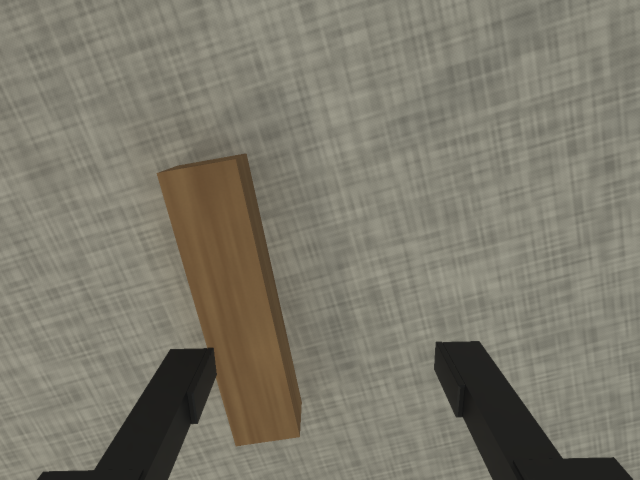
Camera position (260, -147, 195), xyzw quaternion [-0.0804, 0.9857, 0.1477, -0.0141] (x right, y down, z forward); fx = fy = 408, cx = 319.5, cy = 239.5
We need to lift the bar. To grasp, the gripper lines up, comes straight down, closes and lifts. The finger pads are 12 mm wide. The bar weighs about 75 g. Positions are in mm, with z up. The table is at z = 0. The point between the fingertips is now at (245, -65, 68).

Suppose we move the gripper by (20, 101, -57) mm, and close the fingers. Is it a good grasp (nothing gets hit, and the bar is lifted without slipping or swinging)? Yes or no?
No

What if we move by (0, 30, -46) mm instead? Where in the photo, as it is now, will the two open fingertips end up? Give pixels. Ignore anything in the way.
(233, 358) and (393, 354)

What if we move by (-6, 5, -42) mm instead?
(250, 318) and (420, 313)

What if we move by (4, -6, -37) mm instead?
(227, 299) and (405, 294)
